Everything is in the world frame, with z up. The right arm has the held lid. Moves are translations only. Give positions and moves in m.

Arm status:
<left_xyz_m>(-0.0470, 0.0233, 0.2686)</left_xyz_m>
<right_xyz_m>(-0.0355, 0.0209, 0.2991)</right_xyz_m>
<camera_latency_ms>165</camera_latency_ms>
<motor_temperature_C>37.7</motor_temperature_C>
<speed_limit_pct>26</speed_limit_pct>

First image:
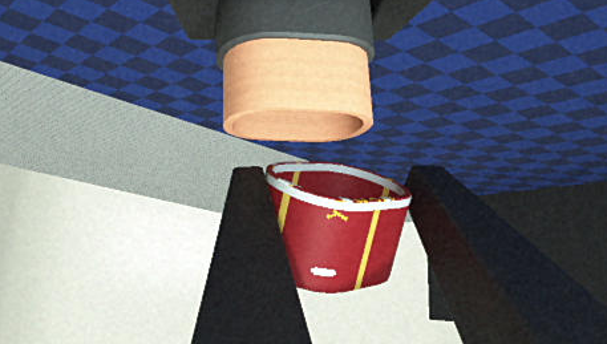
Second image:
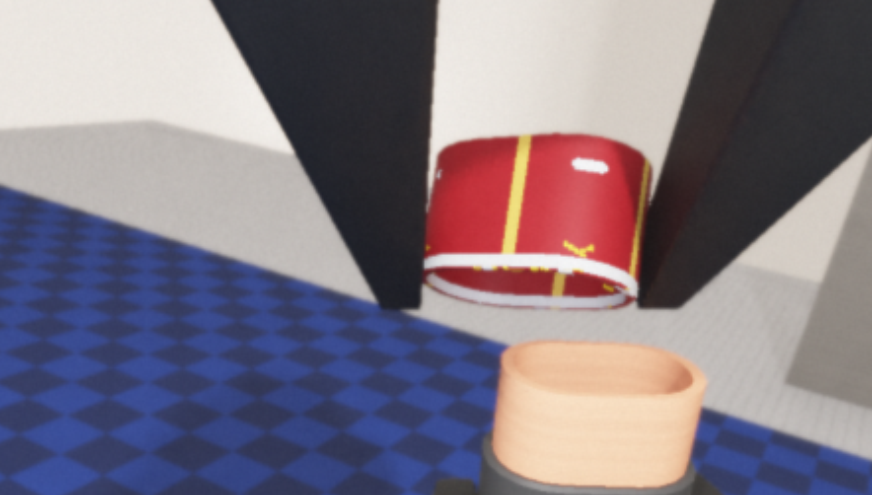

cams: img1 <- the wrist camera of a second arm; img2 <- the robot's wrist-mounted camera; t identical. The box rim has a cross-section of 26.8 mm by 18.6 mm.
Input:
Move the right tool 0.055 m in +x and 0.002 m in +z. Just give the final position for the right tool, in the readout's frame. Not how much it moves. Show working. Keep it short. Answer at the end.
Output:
Now at (-0.0355, 0.0209, 0.2991)
Move by (0.0550, 0.0000, 0.0020)
x: -0.0355 + 0.0550 = 0.0195
y: 0.0209 + 0.0000 = 0.0209
z: 0.2991 + 0.0020 = 0.3011
So: (0.0195, 0.0209, 0.3011)

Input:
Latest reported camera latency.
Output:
165 ms
